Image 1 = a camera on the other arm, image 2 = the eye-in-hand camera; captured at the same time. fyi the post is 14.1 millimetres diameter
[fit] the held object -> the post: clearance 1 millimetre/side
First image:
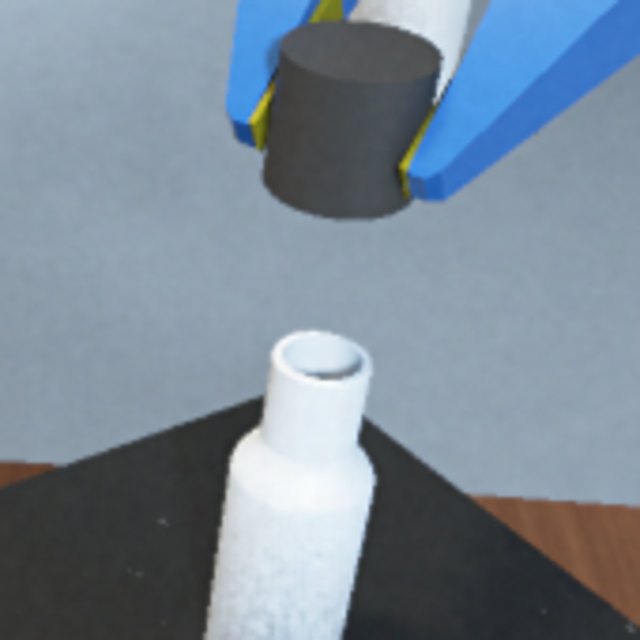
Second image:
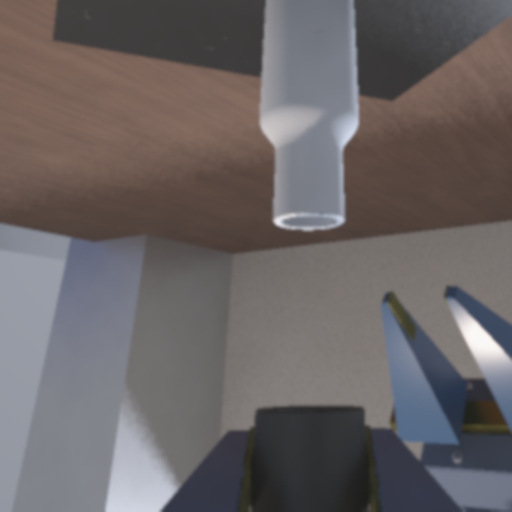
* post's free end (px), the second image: [308, 222]
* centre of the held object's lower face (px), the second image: [310, 407]
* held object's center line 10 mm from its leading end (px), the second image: [309, 479]
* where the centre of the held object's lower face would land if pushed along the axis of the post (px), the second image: [310, 228]
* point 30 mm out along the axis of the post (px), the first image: [356, 170]
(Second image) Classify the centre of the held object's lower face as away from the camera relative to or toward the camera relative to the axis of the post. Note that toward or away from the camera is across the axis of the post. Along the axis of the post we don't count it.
away
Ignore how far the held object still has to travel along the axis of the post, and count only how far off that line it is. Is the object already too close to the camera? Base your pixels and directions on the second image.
No
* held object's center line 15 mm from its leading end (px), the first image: [356, 77]
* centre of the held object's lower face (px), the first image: [337, 185]
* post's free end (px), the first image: [322, 357]
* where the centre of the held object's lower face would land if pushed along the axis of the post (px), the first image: [304, 377]
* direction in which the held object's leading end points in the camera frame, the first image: [-0.01, 0.81, 0.59]
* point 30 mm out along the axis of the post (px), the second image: [308, 406]
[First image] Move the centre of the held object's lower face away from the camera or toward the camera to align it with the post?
away
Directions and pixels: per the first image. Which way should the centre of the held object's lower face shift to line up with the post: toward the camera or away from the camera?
away
